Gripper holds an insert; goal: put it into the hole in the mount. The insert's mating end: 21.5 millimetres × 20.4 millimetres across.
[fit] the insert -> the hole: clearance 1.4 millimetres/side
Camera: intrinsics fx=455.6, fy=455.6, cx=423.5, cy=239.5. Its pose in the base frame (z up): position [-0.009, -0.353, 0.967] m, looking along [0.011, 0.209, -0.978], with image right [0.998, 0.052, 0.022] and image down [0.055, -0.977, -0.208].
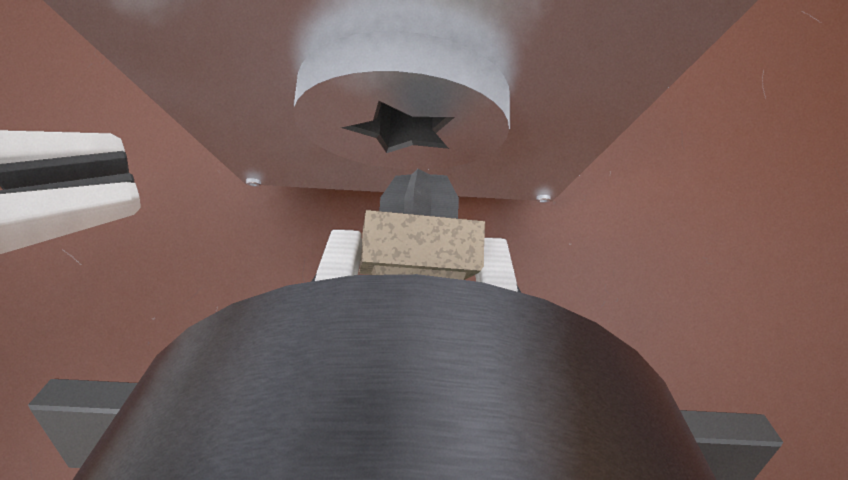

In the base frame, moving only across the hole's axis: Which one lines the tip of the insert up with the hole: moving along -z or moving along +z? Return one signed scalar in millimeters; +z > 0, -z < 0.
+11.6
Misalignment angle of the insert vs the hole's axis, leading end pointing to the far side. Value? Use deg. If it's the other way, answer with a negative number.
0
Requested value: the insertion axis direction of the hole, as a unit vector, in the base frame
[0.00, 1.00, 0.00]
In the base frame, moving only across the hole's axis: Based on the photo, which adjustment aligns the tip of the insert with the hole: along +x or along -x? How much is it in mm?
-x, 5.9 mm
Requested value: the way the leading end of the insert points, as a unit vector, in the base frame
[0.00, 1.00, -0.01]
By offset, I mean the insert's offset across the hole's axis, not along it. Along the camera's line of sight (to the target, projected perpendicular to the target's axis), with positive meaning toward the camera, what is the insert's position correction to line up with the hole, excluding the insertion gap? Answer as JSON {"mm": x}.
{"mm": 11.5}
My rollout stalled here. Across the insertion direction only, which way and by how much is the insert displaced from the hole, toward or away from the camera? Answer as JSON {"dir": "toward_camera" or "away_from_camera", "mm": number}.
{"dir": "away_from_camera", "mm": 11.5}
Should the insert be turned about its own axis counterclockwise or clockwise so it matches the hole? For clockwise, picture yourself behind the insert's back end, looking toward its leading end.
counterclockwise
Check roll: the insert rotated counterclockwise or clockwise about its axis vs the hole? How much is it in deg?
clockwise, 8°
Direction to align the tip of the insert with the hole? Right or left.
left
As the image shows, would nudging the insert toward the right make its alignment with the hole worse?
Yes
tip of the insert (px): (422, 178)
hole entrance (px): (402, 131)
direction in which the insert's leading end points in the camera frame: [0.05, -0.97, 0.22]
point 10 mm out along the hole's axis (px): (399, 167)
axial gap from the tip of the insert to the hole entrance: 8.5 mm
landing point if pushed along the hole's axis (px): (423, 150)
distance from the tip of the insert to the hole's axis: 13.0 mm
